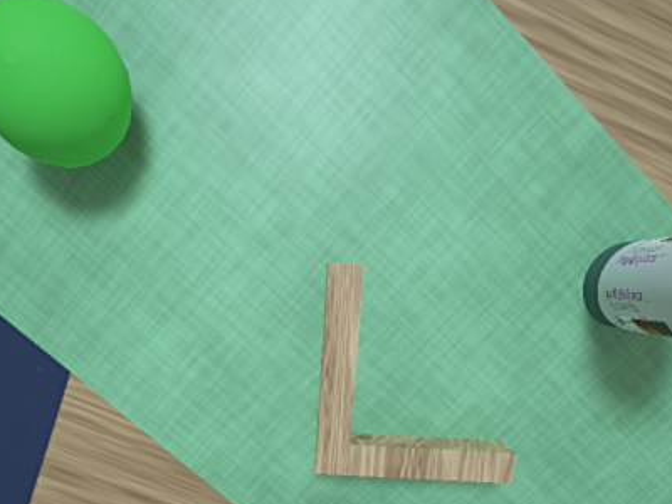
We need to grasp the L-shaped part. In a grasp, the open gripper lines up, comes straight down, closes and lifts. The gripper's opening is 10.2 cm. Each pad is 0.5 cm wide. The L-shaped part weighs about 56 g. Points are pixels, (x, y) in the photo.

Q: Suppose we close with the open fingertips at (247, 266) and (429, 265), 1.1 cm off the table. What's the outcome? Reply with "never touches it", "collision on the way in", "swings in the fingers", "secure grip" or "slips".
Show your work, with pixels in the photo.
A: Way in: clear.
The fingers overlap it by 1.1 cm from their tips.
Width at the pads: 1.8 cm
Once gripped, the pads press on it head-on.
Weight: about 56 g
Center of mass: (378, 410), 8.7 cm horizontally from the middle of where it's gripped
The pads can hold that.
Answer: secure grip
